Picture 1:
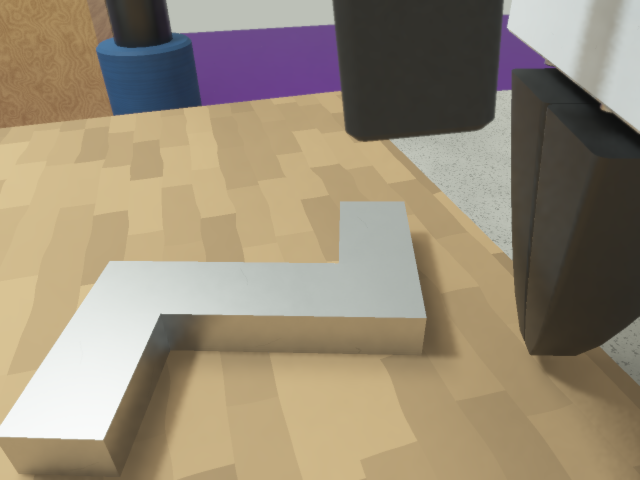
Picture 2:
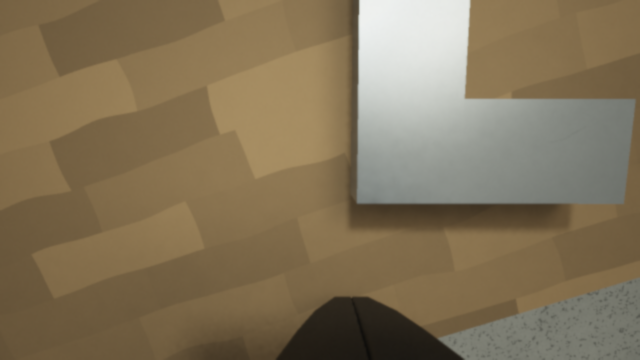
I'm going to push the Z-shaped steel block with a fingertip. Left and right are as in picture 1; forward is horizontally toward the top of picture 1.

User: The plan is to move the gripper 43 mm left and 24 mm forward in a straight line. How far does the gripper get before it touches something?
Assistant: About 34 mm
